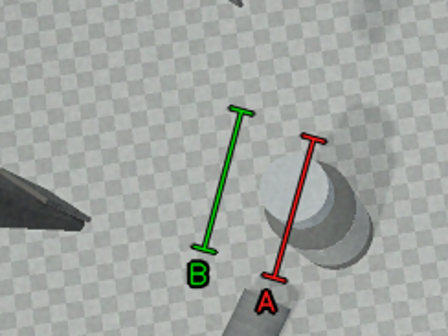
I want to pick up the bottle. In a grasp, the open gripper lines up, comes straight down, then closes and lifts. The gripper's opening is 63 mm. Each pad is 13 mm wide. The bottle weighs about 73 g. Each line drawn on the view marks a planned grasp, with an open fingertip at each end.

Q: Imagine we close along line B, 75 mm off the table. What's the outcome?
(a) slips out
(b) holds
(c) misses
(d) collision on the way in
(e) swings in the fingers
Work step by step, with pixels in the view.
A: Open fingertips: (204, 249) and (241, 111)
Way in: clear.
Between the pads: nothing. They close 14 mm to the side of it.
Answer: c
